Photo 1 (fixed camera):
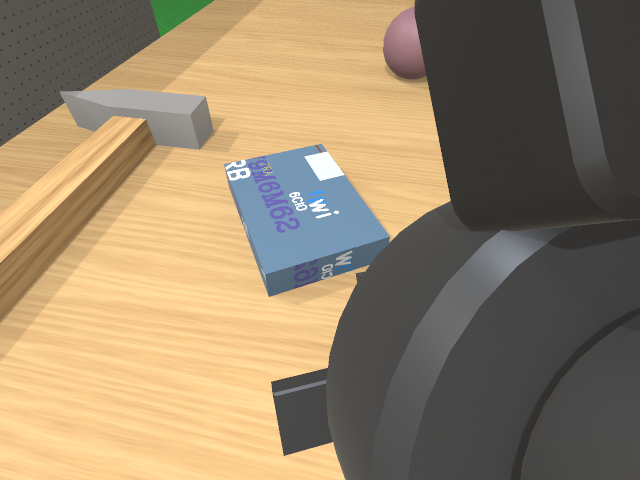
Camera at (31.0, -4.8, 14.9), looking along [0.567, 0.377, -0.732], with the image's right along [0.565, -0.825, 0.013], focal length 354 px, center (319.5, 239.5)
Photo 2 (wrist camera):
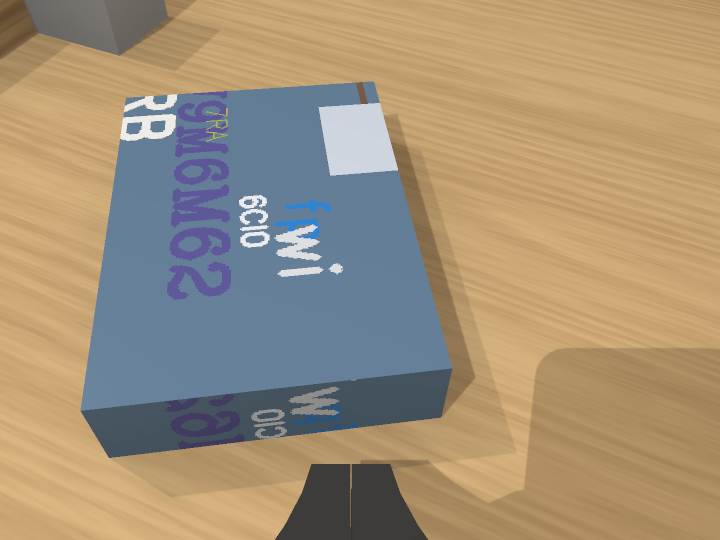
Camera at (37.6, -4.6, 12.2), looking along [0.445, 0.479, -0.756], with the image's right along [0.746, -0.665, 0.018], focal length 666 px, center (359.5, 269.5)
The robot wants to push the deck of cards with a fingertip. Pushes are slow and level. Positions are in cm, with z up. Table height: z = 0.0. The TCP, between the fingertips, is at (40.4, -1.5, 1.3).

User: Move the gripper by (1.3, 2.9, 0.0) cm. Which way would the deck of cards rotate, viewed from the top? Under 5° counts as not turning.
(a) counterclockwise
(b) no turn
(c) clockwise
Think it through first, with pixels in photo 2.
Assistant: The push goes from (350, 511) to (303, 354).
In photo 2, it goes mostly up.
The center of mass is at (264, 237). Projected to the push's height, it's at (262, 227).
The push's line passes through the center of mass.
Pushing up, through the center of mass, slides it with almost no turn.
Answer: b

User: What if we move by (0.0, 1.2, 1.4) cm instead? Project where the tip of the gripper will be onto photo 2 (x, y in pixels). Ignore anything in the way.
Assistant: (300, 420)
